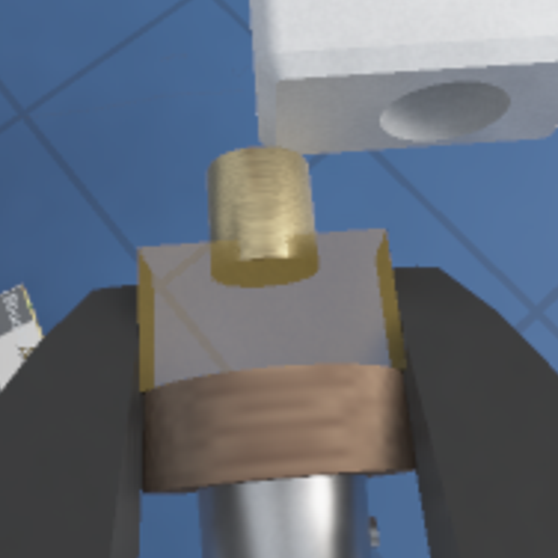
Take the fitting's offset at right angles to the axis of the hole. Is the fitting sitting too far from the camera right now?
Yes
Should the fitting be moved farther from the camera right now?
No
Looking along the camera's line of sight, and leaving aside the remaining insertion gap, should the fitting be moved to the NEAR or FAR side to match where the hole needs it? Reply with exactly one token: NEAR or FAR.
NEAR
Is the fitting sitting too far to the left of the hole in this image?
Yes
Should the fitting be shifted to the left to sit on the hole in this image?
No
